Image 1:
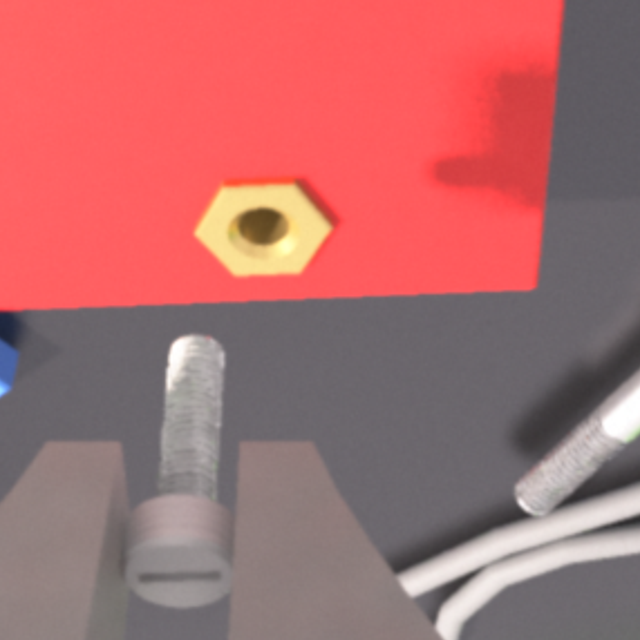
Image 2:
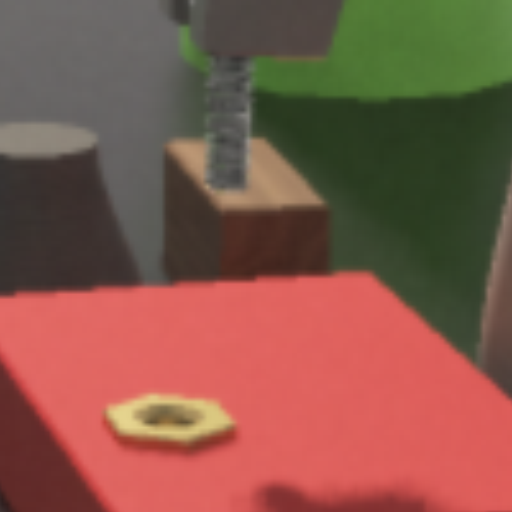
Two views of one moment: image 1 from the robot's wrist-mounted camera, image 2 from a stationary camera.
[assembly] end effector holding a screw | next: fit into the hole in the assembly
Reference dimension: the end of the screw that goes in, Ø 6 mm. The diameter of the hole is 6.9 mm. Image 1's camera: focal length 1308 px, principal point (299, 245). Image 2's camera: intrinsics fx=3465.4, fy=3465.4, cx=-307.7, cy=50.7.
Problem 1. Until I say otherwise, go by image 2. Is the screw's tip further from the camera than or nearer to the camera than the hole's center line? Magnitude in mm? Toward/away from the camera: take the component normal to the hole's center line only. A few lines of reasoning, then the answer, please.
Image 2: tip at (226, 187), hole at (169, 416)
Image 1: tip at (197, 352), hole at (263, 233)
Let g be the gap along the axis, d the offset away from image 2's camera, and s the offset to the right in image 2
s ≈ 7.1 mm
In image 2 it looks 30.1 mm out along the axis: 0.94 g + 0.33 d = 30.1
In image 1 it looks -6.9 mm across the axis (right is positive): -0.98 d + 0.18 s = -6.9
Solving: g = 29.1 mm, d = 8.3 mm
Answer: 8.3 mm further
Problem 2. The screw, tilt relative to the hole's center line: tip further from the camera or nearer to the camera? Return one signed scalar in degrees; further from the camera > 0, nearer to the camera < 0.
0
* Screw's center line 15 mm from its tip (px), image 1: (189, 459)
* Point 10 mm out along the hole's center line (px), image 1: (261, 287)
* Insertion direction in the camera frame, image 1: [0.00, -0.68, 0.73]
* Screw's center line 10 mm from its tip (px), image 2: (229, 113)
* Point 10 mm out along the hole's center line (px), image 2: (170, 343)
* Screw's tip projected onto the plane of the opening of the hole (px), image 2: (223, 396)
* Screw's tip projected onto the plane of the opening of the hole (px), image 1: (210, 182)
